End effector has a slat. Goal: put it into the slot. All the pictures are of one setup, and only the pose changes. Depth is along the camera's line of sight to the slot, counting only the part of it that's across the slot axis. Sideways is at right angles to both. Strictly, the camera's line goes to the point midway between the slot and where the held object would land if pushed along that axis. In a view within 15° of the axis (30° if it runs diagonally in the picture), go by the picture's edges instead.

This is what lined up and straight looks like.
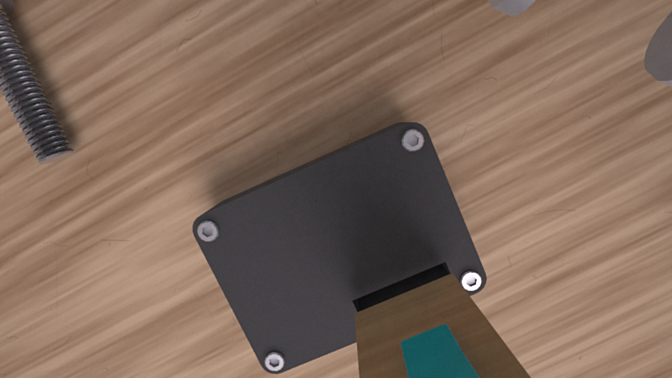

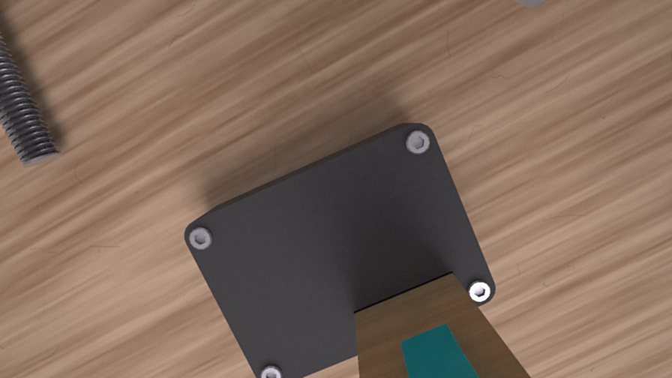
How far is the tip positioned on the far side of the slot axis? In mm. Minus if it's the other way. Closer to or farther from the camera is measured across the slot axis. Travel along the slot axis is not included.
-0.3

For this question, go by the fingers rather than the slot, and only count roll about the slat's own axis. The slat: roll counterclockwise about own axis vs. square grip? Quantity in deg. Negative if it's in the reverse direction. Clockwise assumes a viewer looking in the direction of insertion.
0

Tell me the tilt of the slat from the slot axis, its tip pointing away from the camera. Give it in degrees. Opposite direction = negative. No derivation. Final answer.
0

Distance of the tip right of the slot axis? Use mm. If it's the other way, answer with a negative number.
0.0

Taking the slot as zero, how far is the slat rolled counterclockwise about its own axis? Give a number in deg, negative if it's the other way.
0

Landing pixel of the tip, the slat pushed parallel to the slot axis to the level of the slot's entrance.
[405, 299]

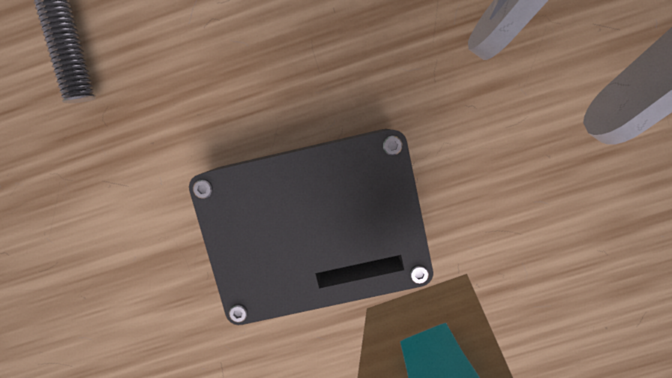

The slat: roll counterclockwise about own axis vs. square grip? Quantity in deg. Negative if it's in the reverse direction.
0

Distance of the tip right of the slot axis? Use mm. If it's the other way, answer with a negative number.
16.5

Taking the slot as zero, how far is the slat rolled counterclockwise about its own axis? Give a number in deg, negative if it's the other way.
11

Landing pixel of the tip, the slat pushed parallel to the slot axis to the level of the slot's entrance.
[404, 266]

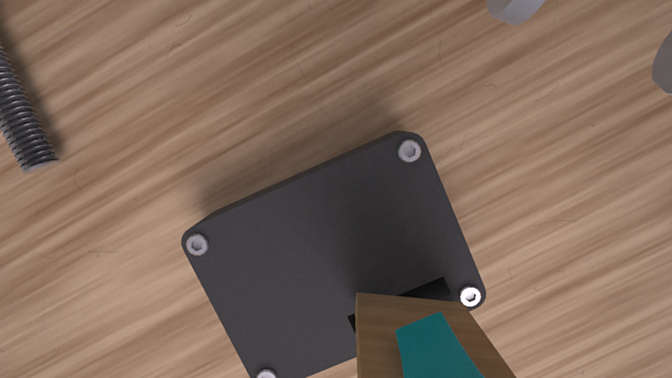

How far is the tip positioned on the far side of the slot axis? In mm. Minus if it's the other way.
-0.5

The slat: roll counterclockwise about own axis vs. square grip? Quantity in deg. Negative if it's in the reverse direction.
-29

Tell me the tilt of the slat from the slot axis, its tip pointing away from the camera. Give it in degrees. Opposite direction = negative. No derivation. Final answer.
3

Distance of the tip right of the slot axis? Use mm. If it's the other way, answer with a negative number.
2.8

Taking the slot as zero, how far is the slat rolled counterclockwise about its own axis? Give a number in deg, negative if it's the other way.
-29

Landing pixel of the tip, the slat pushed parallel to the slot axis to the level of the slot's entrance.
[406, 300]

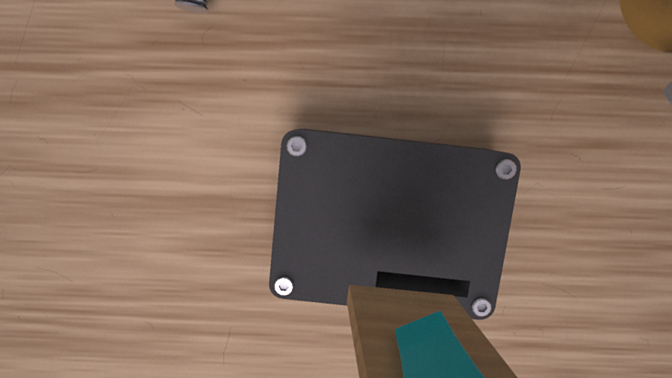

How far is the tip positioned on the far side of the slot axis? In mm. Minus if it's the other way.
-7.5

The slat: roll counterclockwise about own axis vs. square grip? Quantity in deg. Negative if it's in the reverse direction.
-31

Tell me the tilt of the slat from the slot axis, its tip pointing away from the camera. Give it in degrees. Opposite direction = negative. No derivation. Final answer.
-2

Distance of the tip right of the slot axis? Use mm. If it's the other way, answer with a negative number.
-8.5

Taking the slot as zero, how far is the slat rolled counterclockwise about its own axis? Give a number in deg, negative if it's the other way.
-1

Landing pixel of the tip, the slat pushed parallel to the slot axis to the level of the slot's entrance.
[392, 275]

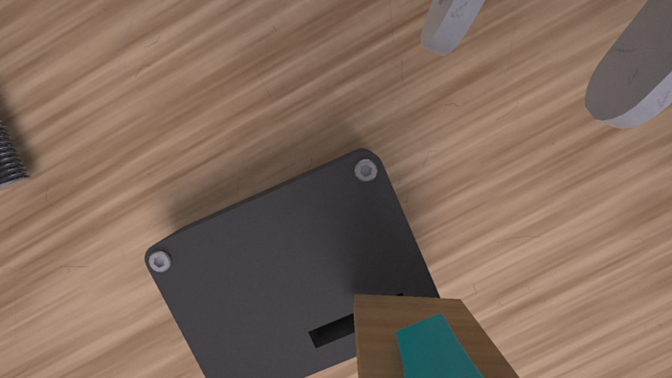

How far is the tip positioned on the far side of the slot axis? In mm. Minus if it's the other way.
-4.1

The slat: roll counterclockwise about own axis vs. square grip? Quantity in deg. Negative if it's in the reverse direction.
-27

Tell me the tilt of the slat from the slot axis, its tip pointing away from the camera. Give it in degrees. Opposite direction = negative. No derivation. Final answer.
2

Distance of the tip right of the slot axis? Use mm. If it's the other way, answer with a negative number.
15.8

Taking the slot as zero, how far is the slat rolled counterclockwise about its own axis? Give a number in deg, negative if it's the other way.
-27

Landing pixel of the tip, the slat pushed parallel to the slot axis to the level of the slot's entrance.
[404, 298]

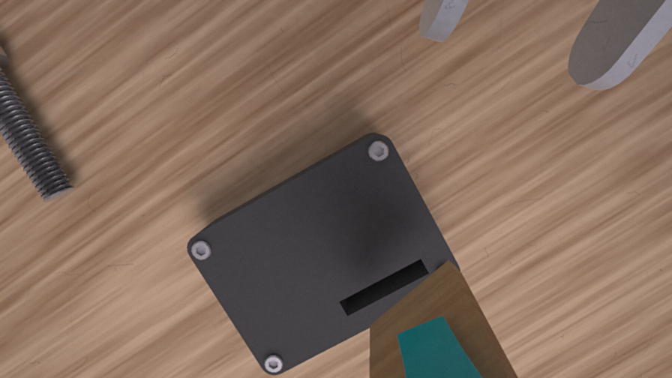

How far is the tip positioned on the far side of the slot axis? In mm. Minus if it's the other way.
-1.9

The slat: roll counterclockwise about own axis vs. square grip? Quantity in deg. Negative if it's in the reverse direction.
20

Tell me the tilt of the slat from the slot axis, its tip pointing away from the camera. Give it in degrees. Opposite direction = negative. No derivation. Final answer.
-1

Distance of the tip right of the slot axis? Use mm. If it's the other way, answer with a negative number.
8.3

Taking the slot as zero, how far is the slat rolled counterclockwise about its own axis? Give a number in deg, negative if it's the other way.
15

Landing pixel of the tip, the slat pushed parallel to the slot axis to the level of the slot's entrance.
[404, 275]
